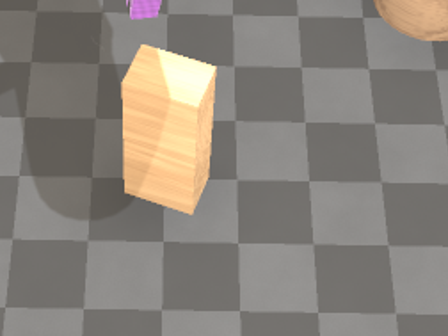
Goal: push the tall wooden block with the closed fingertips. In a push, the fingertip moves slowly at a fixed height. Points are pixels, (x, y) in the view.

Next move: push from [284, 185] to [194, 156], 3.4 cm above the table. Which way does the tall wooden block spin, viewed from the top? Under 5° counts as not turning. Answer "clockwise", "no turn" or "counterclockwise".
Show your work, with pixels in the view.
In the view, it goes mostly left.
The center of mass is at [167, 132]. Projected to the push's height, it's at [167, 148].
The push's line passes through the center of mass.
Pushing left, through the center of mass, slides it with almost no turn.
Answer: no turn
